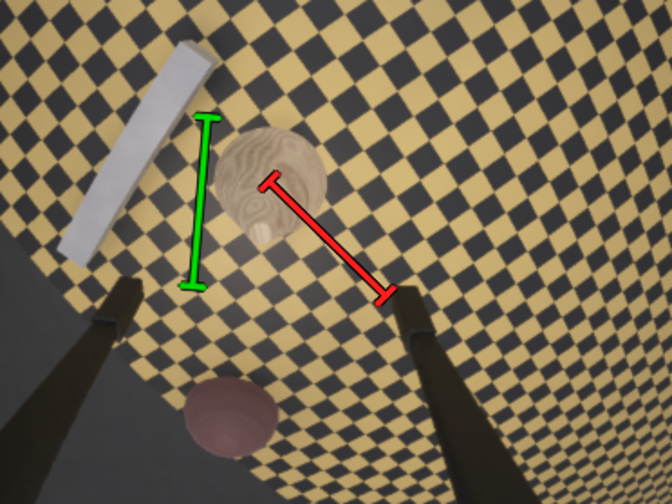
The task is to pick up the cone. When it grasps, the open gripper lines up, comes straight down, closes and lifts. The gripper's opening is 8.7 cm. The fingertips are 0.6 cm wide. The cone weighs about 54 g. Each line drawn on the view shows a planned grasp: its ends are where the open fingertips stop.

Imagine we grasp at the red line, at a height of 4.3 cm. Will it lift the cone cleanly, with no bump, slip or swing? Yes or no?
No
